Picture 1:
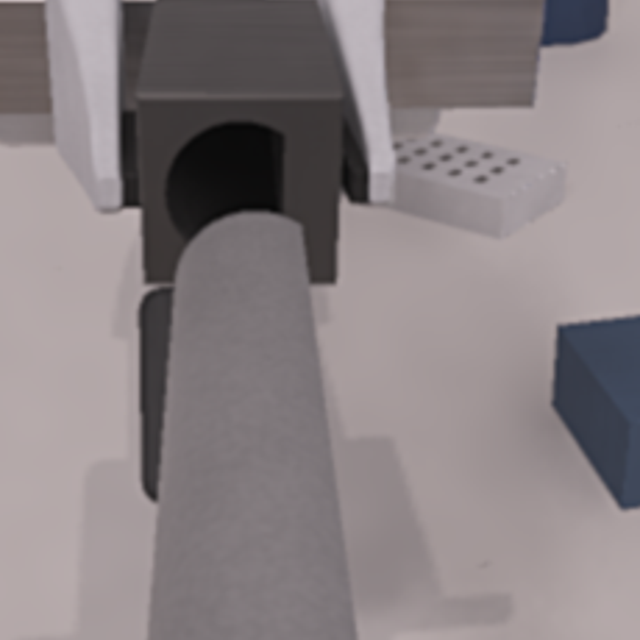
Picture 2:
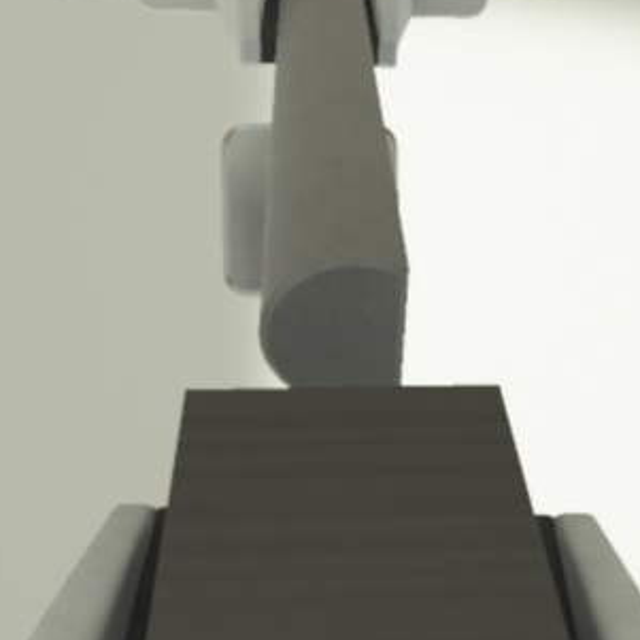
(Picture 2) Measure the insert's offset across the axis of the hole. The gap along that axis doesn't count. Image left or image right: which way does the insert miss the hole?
Image right
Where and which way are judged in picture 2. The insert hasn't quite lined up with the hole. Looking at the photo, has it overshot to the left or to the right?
It has overshot to the right.
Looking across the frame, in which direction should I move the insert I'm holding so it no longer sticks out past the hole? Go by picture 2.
To the left.
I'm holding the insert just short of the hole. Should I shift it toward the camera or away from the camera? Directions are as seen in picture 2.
I should shift it away from the camera.
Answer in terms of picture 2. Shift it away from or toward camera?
Away
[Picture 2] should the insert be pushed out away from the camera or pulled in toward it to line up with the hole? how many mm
pushed out away from the camera, 4.5 mm
